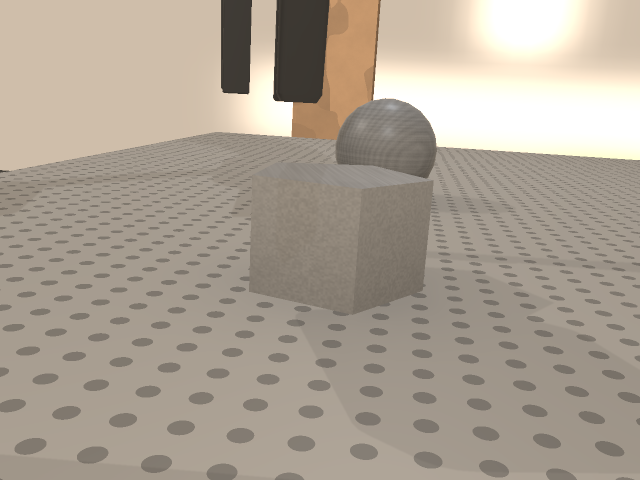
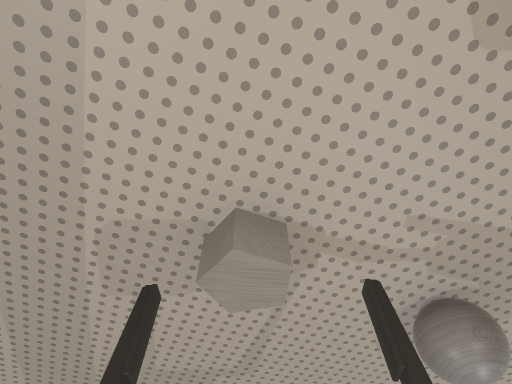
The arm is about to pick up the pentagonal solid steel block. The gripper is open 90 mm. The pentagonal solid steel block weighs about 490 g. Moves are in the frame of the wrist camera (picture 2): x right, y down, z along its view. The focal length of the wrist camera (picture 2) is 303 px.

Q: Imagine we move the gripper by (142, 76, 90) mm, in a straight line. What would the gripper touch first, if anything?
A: The ball

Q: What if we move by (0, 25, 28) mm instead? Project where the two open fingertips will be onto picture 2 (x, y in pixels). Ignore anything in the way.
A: (176, 320) and (344, 316)

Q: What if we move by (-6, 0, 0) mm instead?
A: (145, 290) and (348, 285)

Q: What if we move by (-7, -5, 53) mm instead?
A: (174, 254) and (320, 250)

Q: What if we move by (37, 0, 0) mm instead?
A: (242, 290) and (446, 285)

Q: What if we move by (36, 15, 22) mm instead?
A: (243, 305) and (418, 300)

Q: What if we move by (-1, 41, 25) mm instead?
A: (172, 351) and (343, 348)

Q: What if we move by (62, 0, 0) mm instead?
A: (298, 290) and (502, 285)

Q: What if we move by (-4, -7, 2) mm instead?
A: (151, 272) and (351, 267)
